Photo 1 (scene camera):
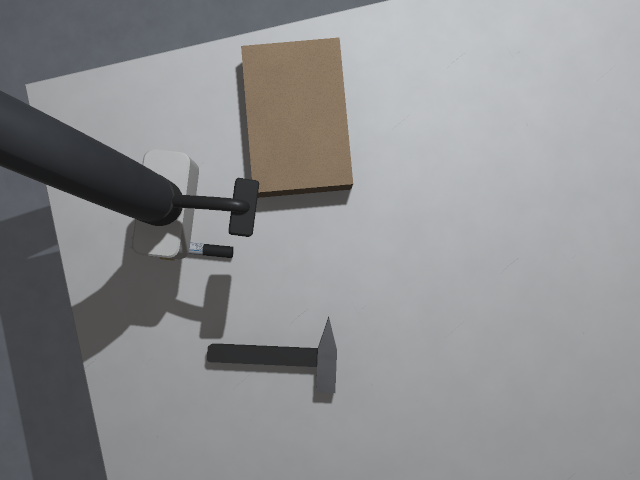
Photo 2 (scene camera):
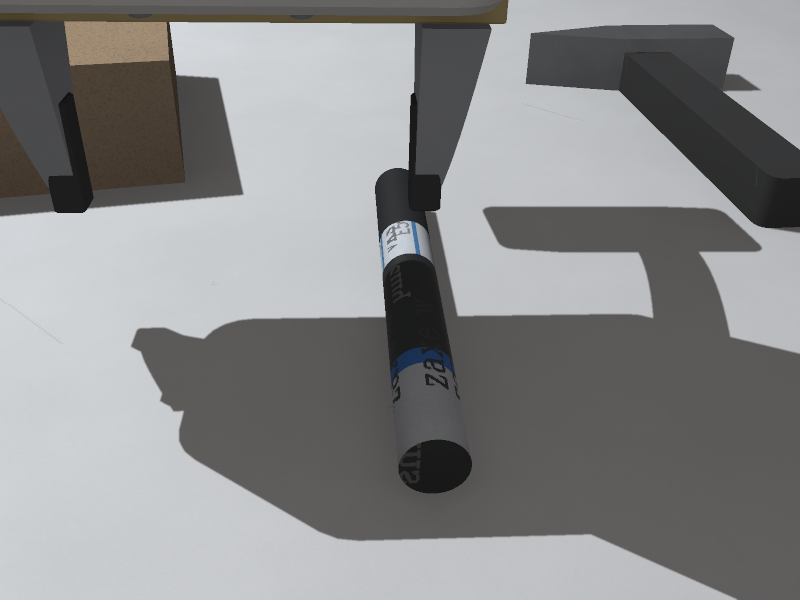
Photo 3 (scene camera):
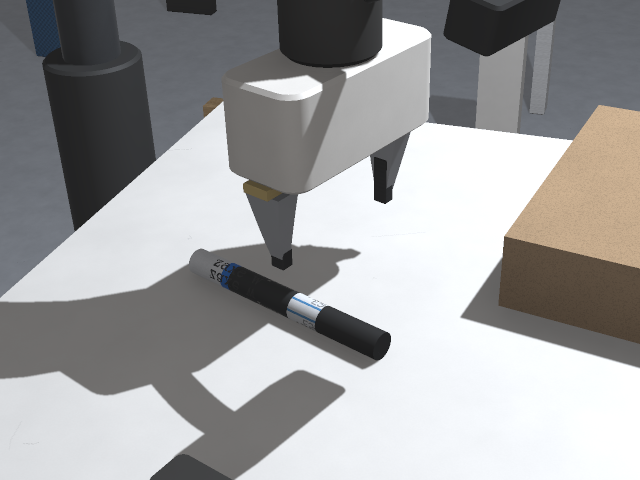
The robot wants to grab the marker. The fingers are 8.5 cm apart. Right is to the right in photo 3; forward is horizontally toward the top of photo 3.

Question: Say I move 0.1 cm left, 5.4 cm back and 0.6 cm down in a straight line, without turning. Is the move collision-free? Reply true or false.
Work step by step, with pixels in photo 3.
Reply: Path of the gripper's tip: [335, 230] to [336, 291]
Height above the table: 3.5 cm to 2.9 cm
Nothing is in the way.
Answer: true
